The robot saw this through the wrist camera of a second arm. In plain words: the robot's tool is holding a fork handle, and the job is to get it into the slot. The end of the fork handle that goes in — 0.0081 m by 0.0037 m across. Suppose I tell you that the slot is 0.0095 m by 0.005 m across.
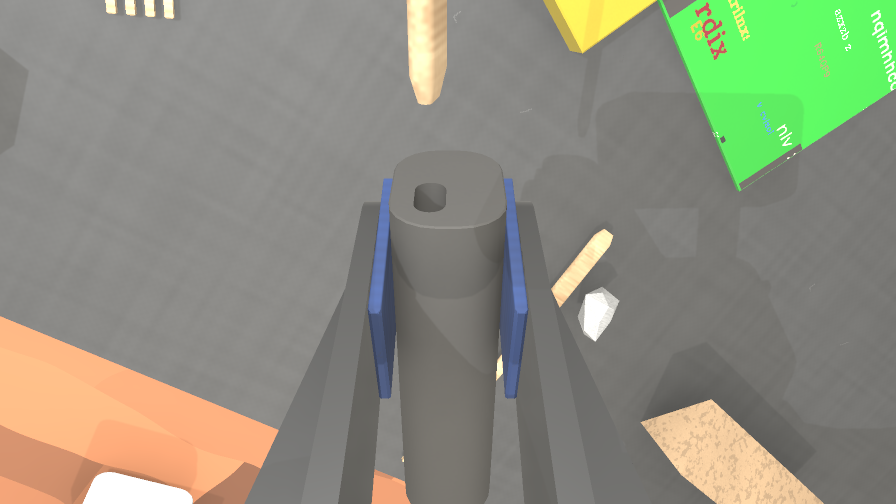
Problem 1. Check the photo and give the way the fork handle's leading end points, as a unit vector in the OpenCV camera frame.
[0.00, 0.83, 0.56]
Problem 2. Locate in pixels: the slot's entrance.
(430, 196)
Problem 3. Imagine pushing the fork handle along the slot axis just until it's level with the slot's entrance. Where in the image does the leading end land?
(430, 202)
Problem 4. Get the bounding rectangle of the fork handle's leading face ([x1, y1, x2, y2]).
[417, 92, 439, 104]
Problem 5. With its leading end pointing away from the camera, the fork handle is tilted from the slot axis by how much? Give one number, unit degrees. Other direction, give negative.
0
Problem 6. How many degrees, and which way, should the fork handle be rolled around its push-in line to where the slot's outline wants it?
18° counterclockwise.
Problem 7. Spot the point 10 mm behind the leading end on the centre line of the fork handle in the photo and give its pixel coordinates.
(427, 24)
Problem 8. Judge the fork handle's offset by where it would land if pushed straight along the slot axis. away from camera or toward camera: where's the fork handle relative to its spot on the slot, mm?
toward camera, 1.9 mm
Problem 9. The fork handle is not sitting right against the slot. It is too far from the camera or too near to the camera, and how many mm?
Too near to the camera, by 1.9 mm.
